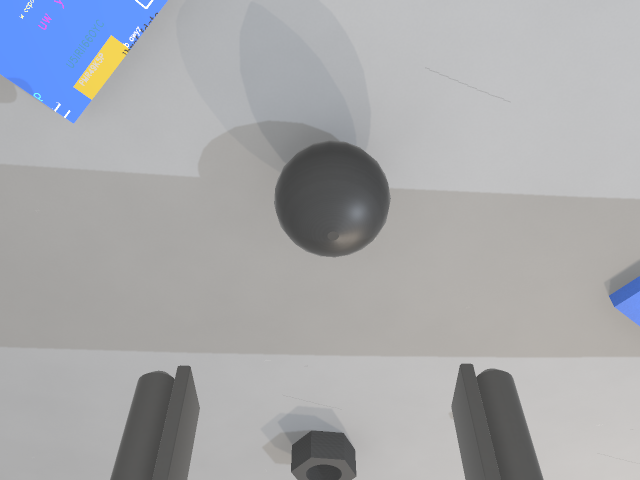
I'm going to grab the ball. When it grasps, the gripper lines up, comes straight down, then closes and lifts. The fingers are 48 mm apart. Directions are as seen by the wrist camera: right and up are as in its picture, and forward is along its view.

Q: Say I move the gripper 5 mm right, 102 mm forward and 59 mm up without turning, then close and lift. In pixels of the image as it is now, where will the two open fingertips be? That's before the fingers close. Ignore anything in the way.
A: (268, 149) and (404, 147)

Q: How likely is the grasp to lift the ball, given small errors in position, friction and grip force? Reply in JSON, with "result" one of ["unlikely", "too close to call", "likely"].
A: {"result": "too close to call"}
